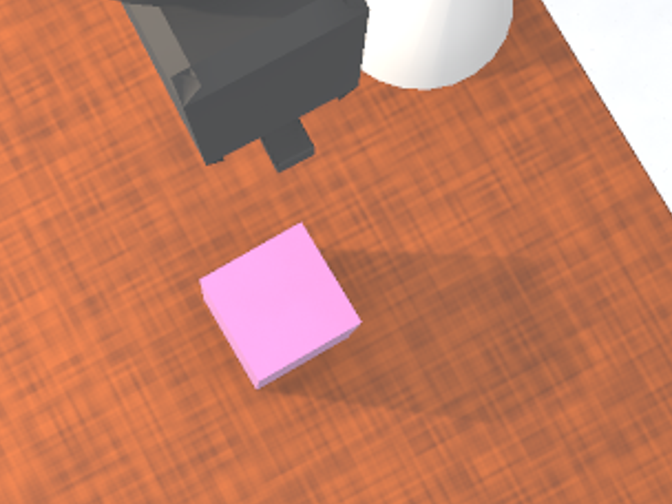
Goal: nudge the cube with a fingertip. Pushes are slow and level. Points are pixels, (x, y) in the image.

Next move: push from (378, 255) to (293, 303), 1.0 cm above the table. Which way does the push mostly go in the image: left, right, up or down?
left

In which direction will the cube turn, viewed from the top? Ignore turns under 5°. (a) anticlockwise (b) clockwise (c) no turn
c
